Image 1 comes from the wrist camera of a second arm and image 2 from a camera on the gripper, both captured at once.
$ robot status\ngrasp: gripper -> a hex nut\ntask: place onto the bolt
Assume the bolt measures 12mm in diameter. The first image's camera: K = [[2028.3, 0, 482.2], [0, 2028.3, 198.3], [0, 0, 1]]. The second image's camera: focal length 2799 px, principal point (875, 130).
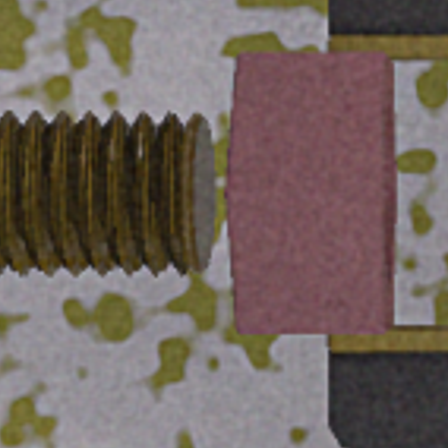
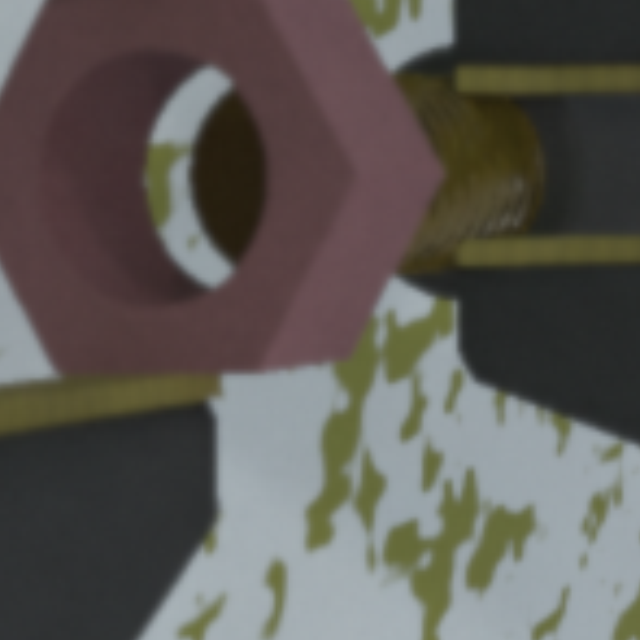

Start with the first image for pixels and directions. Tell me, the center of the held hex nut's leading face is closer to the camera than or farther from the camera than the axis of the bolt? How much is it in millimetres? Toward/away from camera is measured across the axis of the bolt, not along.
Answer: 0 mm
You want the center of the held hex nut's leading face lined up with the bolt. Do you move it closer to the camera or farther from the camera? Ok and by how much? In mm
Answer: 0 mm
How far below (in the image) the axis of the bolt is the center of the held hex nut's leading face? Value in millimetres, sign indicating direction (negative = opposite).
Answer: 0
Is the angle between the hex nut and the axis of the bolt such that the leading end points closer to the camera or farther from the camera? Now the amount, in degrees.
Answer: 0 deg
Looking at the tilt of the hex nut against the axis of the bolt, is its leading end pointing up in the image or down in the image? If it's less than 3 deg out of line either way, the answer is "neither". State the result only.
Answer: neither
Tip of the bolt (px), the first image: (205, 193)
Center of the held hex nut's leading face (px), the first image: (245, 193)
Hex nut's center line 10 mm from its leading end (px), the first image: (386, 193)
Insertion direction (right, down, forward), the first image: [-1.00, 0.00, 0.01]
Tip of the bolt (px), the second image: (280, 175)
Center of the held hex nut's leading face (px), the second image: (253, 176)
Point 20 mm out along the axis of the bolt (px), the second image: (73, 178)
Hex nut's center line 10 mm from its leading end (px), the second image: (154, 177)
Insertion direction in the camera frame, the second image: [0.28, 0.01, 0.96]
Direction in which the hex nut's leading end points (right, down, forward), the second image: [0.28, 0.01, 0.96]
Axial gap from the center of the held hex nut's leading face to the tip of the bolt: 3 mm
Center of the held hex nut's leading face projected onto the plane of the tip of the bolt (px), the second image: (279, 175)
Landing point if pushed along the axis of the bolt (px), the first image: (205, 193)
